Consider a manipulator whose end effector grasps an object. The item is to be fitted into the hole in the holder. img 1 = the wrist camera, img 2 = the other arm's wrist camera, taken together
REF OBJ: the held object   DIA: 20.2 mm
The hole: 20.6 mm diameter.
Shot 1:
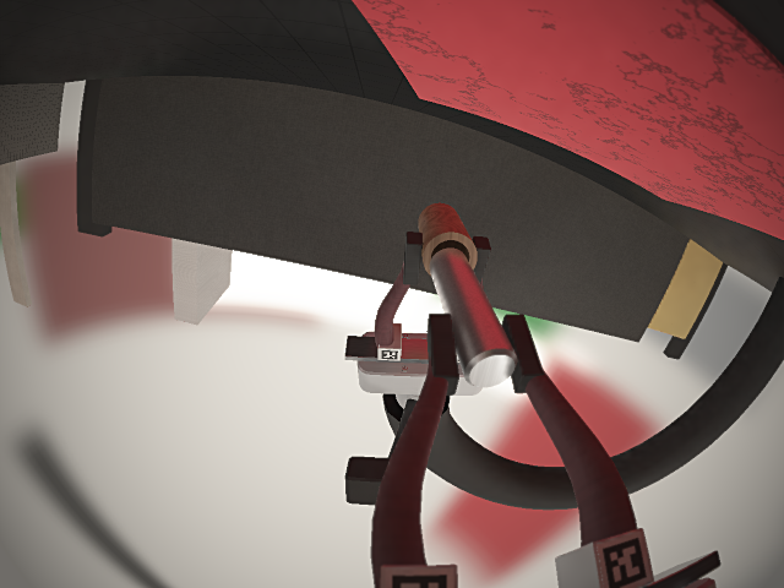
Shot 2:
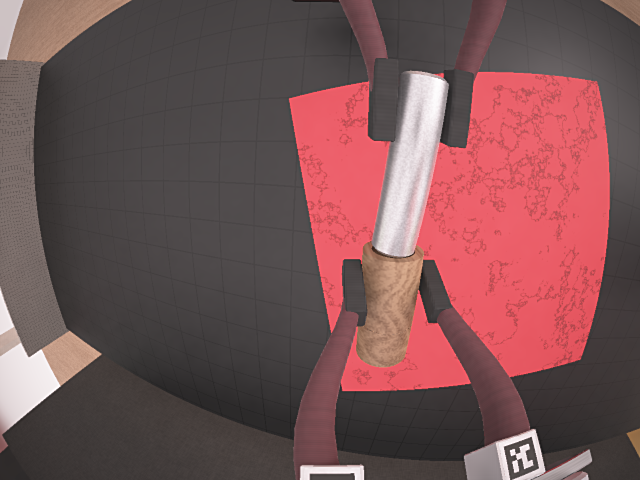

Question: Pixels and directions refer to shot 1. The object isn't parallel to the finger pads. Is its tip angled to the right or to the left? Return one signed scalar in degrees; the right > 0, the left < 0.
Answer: -6

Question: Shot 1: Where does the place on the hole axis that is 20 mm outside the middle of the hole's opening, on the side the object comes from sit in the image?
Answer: (455, 275)

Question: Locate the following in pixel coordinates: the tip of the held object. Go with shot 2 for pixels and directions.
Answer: (392, 248)

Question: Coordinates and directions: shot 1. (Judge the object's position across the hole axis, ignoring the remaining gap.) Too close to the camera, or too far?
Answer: Too far.

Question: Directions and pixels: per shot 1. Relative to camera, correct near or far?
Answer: Near

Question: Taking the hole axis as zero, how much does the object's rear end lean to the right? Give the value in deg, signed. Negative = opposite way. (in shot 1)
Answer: 4

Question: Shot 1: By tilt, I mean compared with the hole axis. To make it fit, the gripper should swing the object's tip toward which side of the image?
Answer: Right

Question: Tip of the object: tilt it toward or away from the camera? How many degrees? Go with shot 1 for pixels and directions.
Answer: Away, 7°

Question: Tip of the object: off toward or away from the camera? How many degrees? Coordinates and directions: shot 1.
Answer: Toward, 7°

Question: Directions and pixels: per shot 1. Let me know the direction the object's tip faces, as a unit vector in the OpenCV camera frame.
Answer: [-0.09, -0.59, 0.80]

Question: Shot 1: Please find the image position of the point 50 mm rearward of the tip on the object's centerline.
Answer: (473, 324)

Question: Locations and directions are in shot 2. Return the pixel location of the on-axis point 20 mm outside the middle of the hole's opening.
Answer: (396, 207)

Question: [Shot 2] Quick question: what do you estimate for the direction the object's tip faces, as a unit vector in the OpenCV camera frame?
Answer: [-0.11, 0.89, 0.45]

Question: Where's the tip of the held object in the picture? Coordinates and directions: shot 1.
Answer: (447, 263)

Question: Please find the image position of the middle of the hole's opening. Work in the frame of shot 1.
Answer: (450, 258)

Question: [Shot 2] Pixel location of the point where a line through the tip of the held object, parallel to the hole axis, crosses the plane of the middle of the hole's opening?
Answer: (392, 251)

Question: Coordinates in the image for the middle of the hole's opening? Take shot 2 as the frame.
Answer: (393, 249)

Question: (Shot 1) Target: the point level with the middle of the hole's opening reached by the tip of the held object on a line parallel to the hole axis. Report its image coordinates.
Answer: (447, 262)

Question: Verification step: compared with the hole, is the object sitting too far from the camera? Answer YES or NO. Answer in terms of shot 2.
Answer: NO
